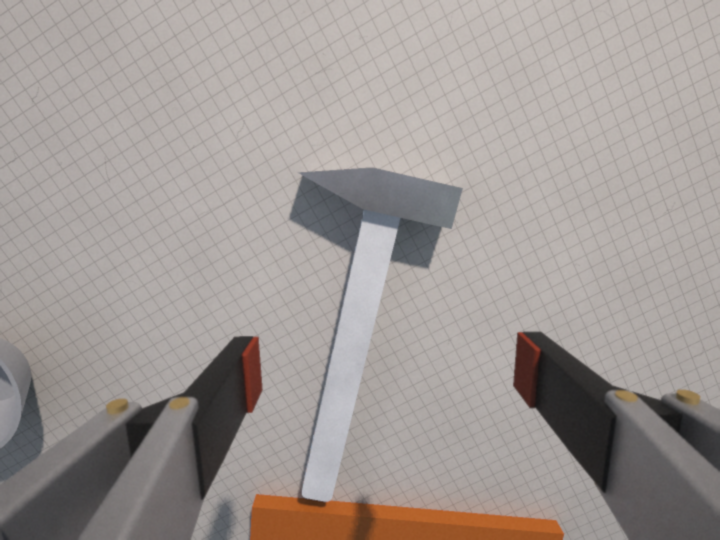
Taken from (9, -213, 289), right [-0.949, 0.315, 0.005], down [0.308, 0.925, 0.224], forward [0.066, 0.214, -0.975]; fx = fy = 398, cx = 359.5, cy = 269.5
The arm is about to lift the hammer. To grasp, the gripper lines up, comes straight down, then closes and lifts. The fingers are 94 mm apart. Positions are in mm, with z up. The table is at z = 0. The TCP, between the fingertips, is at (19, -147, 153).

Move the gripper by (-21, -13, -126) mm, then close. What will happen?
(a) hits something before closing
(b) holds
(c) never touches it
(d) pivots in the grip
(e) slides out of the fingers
c

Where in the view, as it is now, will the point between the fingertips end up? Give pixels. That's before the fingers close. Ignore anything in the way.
(397, 250)

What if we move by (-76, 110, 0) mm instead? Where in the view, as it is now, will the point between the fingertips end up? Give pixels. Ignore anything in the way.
(641, 537)

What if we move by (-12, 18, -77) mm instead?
(408, 323)
